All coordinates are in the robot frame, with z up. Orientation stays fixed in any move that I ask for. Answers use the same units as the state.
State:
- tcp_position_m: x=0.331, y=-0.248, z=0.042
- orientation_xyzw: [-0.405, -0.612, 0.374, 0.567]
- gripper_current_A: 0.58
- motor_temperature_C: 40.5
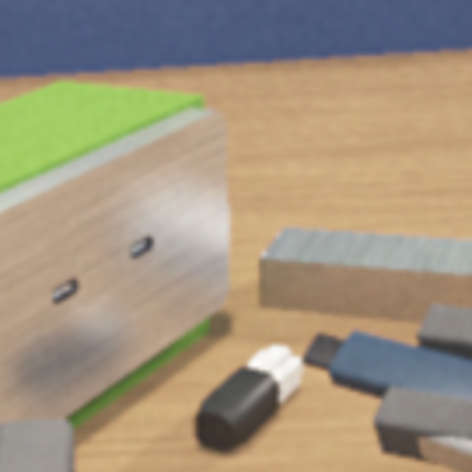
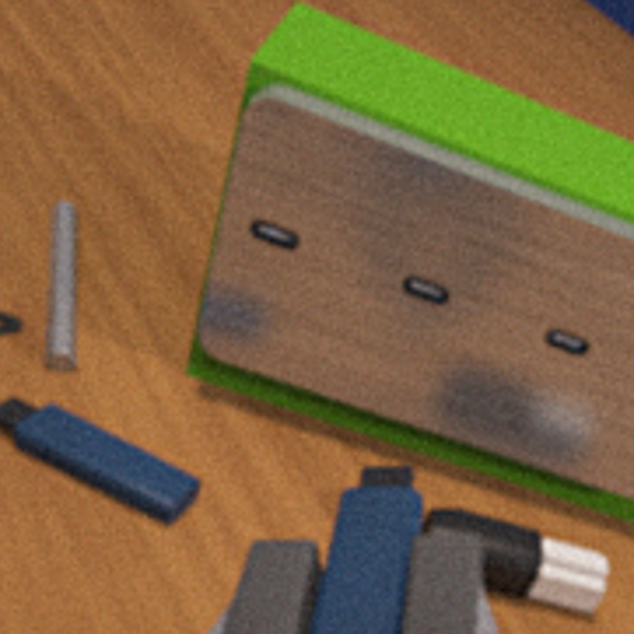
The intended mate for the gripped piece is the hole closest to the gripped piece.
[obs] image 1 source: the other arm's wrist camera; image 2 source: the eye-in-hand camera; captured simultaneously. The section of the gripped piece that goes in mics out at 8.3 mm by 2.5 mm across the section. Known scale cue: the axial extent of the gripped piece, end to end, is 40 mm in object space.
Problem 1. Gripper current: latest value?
0.58 A
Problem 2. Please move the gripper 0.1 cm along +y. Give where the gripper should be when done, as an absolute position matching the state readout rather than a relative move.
x=0.331, y=-0.247, z=0.042
